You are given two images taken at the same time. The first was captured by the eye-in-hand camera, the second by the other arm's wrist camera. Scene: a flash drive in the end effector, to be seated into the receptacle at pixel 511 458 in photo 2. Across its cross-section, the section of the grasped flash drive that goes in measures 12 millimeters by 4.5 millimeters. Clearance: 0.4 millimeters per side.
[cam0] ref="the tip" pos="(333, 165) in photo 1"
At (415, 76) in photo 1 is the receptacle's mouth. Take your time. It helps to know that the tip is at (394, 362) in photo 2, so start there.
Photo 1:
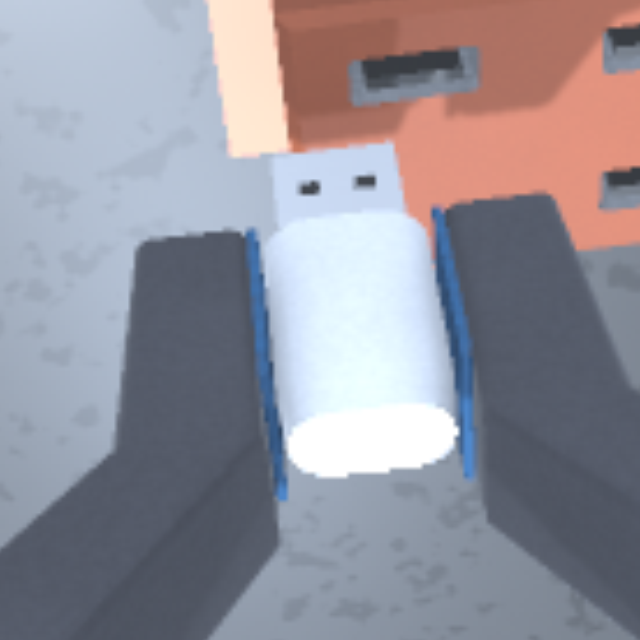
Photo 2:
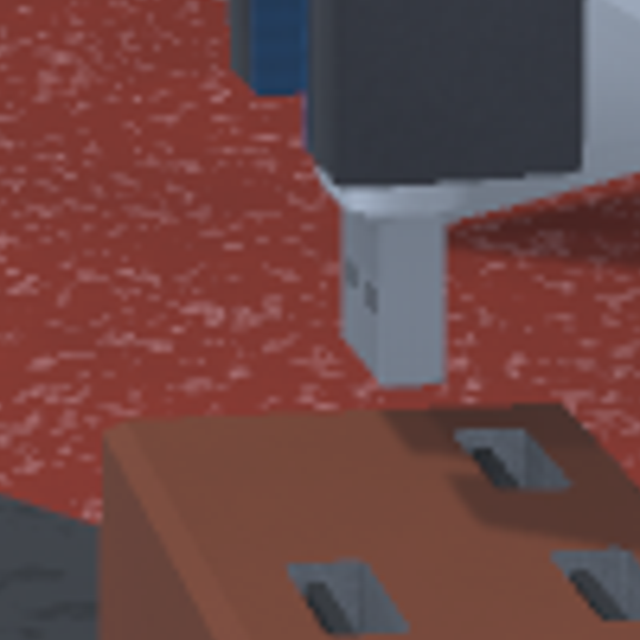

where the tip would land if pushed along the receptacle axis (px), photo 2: (391, 421)
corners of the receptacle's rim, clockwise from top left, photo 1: (347, 61), (479, 44), (481, 90), (351, 106)
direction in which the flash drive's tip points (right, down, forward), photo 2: [0.01, 0.97, 0.25]
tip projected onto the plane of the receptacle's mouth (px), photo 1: (329, 139)

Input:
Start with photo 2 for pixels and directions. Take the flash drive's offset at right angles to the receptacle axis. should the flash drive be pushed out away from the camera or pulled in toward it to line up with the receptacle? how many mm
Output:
pulled in toward the camera, 7.0 mm

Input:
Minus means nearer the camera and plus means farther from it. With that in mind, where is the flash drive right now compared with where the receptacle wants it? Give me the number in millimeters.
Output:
+7.0 mm
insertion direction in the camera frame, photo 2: [-0.03, 0.97, 0.25]
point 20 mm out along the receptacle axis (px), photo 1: (444, 201)
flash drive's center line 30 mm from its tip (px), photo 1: (365, 388)

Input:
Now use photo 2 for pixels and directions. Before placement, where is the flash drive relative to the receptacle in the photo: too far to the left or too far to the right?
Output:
It's too far to the left.

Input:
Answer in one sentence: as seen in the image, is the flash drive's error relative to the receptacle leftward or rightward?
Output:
Its error is leftward.

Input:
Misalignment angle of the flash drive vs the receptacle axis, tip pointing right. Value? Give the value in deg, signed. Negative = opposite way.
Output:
3
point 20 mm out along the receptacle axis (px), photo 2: (524, 173)

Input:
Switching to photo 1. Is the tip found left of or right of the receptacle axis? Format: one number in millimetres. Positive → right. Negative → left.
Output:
-9.4
